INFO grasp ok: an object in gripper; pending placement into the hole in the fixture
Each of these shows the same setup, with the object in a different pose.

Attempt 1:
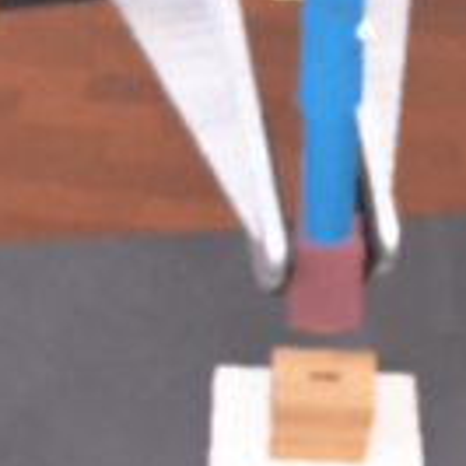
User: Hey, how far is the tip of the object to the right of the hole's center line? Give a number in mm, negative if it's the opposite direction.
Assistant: -1.6
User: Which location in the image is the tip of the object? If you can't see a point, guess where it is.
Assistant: (323, 328)
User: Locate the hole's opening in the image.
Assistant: (324, 375)
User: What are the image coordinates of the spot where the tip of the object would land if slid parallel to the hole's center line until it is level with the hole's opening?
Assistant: (318, 367)
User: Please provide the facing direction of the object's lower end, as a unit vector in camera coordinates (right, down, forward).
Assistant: [0.10, 0.65, 0.76]

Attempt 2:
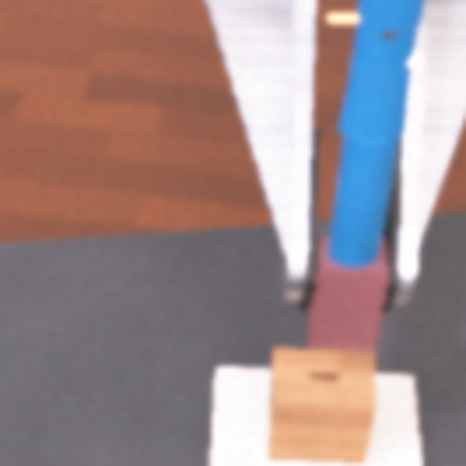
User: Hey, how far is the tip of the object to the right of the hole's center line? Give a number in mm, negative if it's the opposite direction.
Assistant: 1.9
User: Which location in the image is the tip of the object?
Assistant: (338, 348)
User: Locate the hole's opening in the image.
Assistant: (324, 375)
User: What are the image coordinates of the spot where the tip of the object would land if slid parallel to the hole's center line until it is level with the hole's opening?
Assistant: (333, 376)
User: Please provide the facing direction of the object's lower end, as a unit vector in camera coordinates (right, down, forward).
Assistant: [0.02, 0.64, 0.77]

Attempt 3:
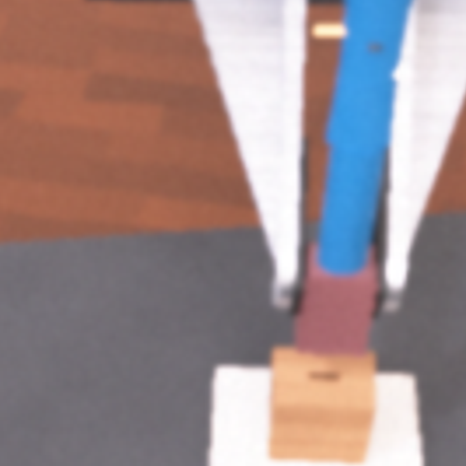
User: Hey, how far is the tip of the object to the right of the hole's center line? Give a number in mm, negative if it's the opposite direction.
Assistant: 0.0
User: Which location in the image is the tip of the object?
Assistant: (328, 353)
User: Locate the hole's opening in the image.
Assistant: (324, 375)
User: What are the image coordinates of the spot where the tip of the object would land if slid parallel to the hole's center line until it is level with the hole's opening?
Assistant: (324, 375)
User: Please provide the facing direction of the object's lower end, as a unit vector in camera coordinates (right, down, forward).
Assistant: [0.03, 0.63, 0.78]

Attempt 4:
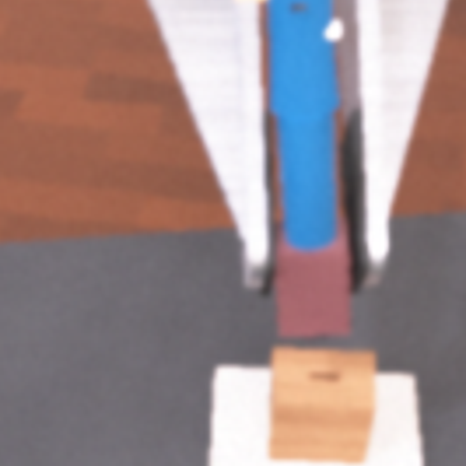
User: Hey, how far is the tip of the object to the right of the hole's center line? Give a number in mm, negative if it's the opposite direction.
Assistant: -2.9
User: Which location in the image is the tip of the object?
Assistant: (315, 334)
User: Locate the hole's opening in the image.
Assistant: (324, 375)
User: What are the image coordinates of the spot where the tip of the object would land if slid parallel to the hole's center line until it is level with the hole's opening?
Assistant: (308, 385)
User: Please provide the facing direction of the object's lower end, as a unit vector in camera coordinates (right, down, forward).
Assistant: [0.15, 0.64, 0.76]

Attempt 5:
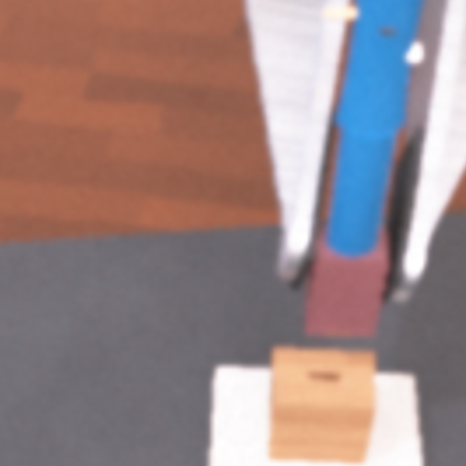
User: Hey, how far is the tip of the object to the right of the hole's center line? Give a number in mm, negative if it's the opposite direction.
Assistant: 1.2
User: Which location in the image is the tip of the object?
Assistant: (337, 332)
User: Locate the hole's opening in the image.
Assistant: (324, 375)
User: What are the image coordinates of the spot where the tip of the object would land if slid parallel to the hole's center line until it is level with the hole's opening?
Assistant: (331, 369)
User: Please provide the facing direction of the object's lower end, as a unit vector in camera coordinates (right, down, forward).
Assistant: [0.04, 0.59, 0.81]

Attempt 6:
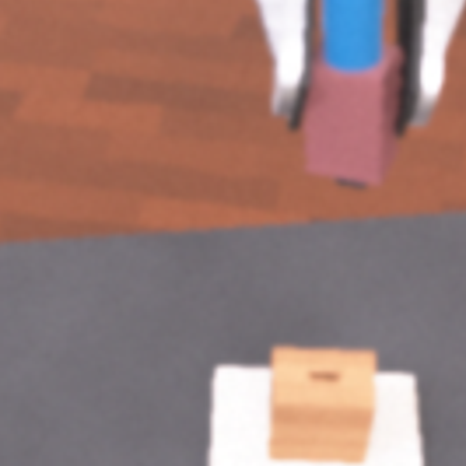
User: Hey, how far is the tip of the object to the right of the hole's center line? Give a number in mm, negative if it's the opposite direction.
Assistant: -0.2
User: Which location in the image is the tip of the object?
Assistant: (351, 182)
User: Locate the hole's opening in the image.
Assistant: (324, 375)
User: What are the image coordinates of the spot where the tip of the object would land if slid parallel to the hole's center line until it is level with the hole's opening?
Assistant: (324, 370)
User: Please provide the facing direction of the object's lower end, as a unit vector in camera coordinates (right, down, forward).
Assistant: [0.13, 0.63, 0.76]

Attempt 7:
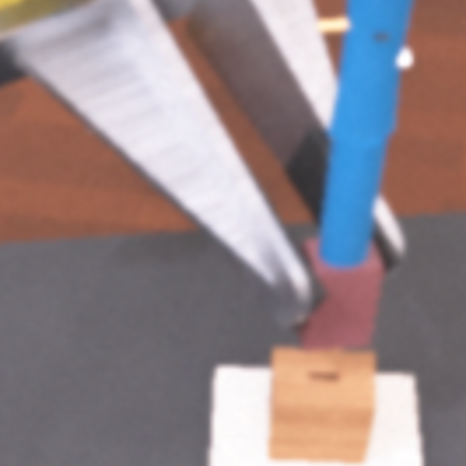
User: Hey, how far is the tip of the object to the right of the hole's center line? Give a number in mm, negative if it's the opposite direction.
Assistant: 0.1
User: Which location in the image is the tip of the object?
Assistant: (329, 347)
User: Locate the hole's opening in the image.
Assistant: (324, 375)
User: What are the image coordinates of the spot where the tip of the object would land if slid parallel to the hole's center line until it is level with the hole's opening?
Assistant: (325, 375)
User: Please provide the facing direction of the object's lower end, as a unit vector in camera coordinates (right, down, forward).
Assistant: [0.03, 0.63, 0.78]

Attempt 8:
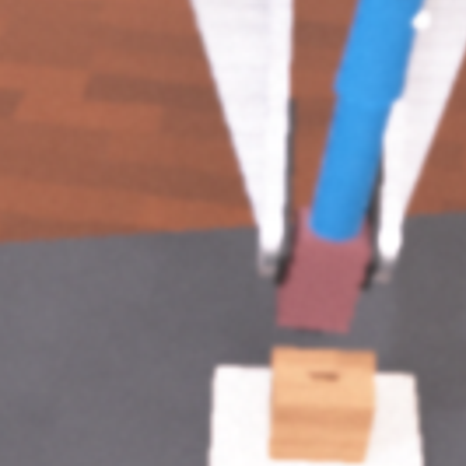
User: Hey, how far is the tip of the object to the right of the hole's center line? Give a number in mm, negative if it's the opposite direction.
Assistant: -4.6
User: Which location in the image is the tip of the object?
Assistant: (308, 329)
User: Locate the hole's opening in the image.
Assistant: (324, 375)
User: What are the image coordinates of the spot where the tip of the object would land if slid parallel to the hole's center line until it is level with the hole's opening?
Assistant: (300, 388)
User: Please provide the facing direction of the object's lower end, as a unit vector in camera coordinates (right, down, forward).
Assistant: [-0.07, 0.65, 0.75]
